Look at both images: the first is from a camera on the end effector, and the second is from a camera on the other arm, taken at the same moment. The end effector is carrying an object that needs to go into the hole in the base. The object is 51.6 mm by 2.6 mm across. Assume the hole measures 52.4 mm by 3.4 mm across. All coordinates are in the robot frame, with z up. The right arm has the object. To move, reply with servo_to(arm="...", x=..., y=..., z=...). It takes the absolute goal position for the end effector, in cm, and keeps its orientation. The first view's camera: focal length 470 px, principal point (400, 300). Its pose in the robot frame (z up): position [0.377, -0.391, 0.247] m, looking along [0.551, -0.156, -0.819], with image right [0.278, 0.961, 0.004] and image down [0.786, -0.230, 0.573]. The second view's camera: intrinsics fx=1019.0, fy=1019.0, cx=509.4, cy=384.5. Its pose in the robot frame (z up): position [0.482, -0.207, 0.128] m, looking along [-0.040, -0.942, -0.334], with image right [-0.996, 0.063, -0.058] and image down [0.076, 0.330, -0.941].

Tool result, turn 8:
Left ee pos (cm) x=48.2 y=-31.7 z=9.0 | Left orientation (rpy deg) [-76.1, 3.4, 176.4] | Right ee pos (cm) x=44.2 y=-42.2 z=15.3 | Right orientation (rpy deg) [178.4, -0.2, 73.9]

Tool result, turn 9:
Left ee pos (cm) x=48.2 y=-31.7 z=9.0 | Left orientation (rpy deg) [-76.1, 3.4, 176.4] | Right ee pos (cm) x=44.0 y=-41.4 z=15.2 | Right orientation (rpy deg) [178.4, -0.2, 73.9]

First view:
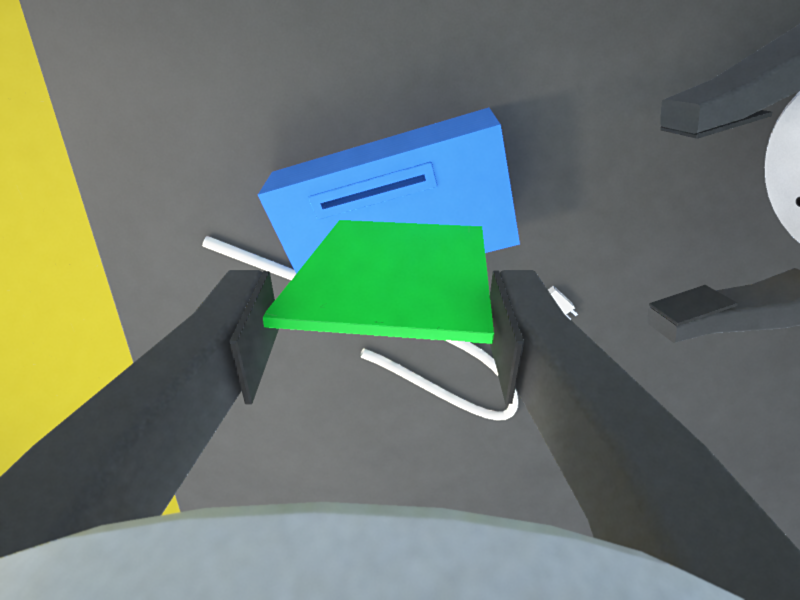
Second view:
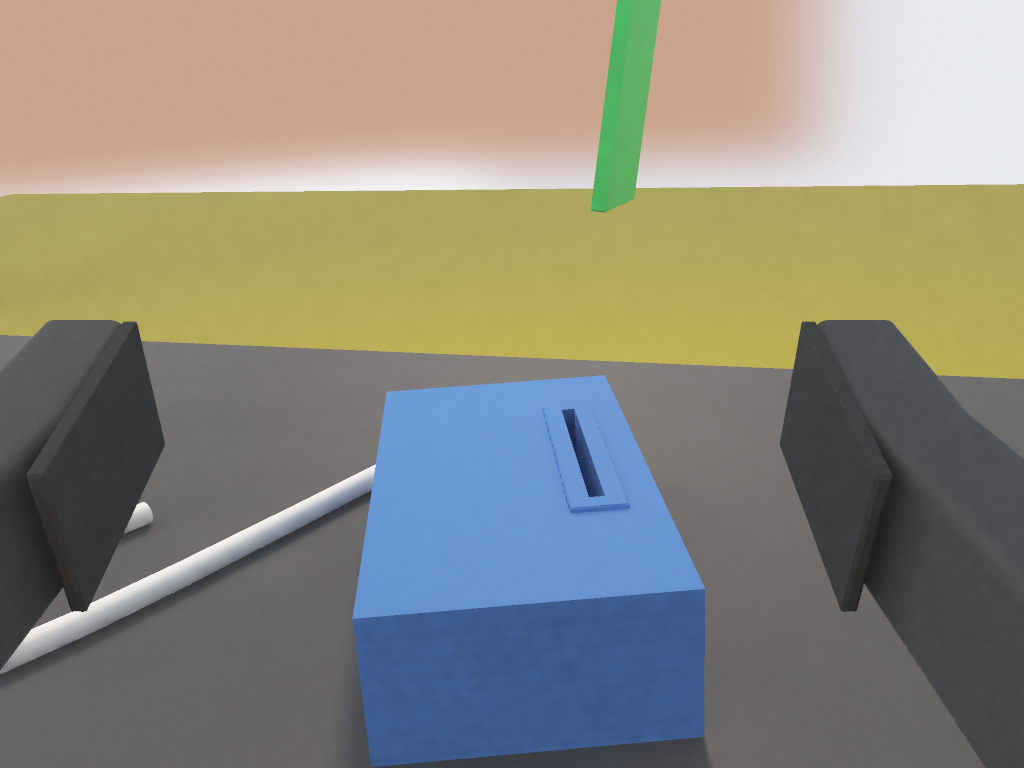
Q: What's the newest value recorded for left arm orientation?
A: [-76.1, 3.4, 176.4]
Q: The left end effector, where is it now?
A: x=48.2 y=-31.7 z=9.0
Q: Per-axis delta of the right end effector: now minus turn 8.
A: x=-0.2 y=0.8 z=-0.1
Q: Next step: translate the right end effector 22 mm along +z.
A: servo_to(arm="right", x=44.0, y=-41.4, z=17.4)
